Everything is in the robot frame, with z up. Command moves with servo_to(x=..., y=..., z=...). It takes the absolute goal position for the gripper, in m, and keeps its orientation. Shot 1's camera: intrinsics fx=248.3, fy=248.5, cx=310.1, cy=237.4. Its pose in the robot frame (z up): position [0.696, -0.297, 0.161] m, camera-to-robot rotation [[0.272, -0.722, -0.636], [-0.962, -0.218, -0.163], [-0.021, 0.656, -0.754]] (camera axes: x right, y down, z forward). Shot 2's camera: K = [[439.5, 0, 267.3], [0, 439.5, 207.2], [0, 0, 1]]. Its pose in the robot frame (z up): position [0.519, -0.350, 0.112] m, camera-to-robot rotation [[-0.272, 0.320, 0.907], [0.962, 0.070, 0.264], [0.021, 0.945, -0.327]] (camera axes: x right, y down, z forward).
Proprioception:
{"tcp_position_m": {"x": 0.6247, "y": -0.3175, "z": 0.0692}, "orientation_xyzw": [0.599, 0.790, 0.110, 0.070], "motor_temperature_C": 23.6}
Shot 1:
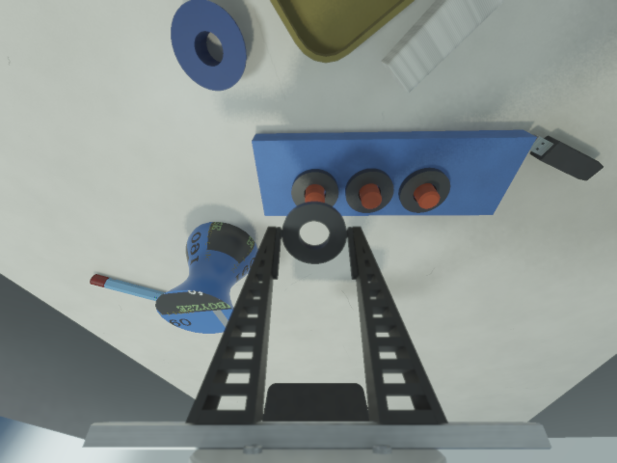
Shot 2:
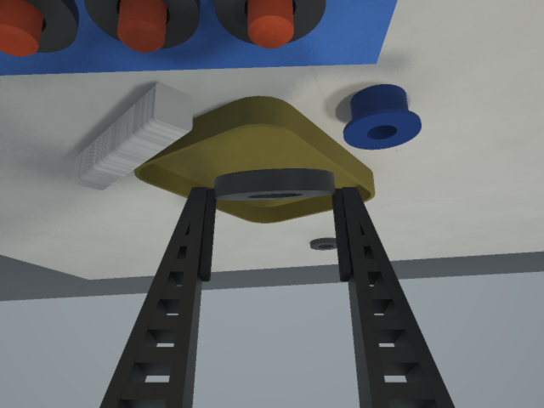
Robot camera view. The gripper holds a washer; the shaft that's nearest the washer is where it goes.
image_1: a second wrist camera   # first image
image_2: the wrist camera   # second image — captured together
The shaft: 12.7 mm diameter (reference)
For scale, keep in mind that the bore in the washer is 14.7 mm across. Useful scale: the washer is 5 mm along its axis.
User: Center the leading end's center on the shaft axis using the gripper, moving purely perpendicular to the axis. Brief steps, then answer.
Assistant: Now at {"x": 0.6247, "y": -0.3175, "z": 0.0692}
Move by {"x": -0.0074, "y": -0.0021, "z": 0.0000}
x: 0.6247 - 0.0074 = 0.6173
y: -0.3175 - 0.0021 = -0.3196
z: 0.0692 + 0.0000 = 0.0692
Answer: servo_to(x=0.6173, y=-0.3196, z=0.0692)
